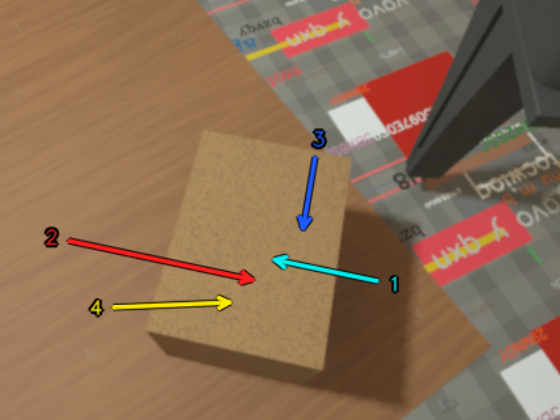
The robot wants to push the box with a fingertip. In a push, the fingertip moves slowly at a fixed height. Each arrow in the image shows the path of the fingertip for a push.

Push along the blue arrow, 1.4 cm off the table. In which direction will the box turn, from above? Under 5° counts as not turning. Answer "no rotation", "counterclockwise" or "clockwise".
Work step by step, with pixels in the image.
The push goes from (315, 158) to (303, 228).
In the image, it goes mostly down.
The center of mass is at (253, 262). Projected to the push's height, it's at (252, 273).
The push's line passes right of the center of mass.
Pushing down, right of the center of mass, turns it clockwise.
Answer: clockwise
